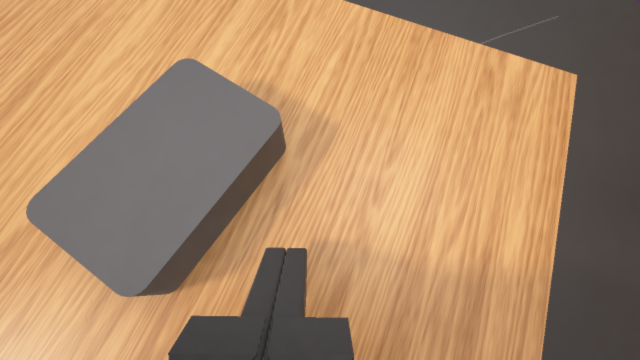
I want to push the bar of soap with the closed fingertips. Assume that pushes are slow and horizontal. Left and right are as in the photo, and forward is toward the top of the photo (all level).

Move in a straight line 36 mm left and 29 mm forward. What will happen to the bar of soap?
It slides along with almost no turn.

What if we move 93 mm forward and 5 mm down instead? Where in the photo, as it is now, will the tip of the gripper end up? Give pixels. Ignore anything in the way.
(294, 77)
